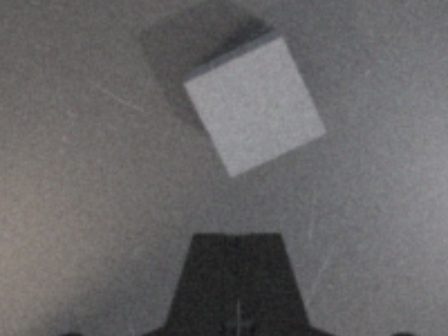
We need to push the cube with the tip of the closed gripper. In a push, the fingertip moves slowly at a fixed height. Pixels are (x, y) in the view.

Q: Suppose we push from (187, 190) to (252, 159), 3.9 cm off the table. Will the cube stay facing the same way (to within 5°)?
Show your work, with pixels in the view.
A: In the view, it goes mostly right.
The center of mass is at (254, 99). Projected to the push's height, it's at (255, 104).
The push's line passes below the center of mass.
Pushing right, below the center of mass, turns it counterclockwise.
Answer: No.
